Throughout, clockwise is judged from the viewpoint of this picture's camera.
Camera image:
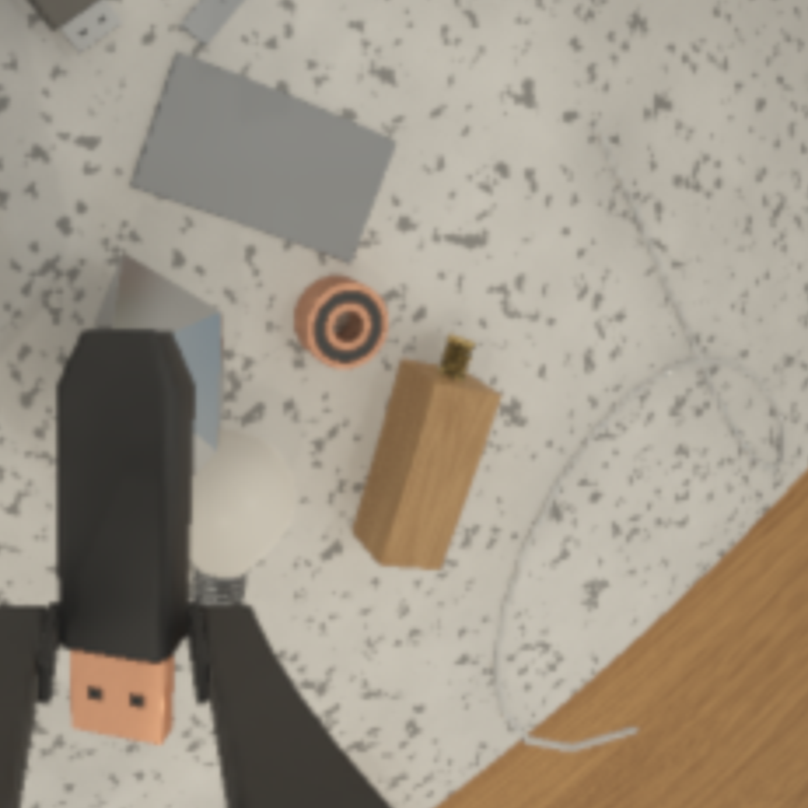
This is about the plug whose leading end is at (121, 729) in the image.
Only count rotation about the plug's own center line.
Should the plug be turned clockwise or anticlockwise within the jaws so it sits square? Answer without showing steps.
anticlockwise
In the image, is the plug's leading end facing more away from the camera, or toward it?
away
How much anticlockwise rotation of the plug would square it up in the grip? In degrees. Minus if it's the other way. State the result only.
19
